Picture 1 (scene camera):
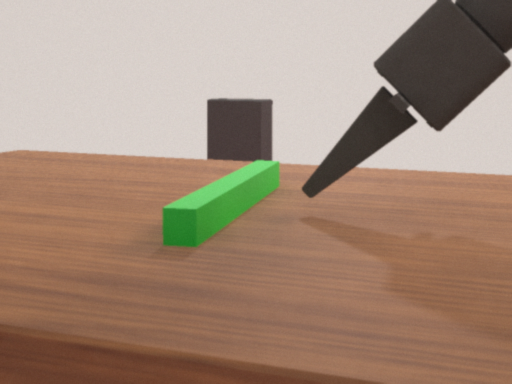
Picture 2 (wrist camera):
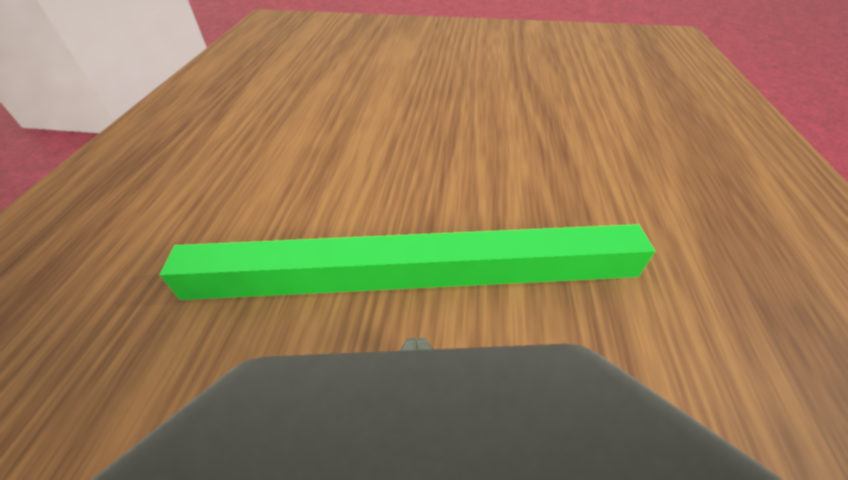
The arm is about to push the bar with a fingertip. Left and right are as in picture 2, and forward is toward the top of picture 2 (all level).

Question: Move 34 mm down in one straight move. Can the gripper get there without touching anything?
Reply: No.

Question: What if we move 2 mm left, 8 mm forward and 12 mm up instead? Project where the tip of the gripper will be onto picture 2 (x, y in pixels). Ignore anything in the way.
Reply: (410, 317)

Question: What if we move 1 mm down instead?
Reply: (416, 349)
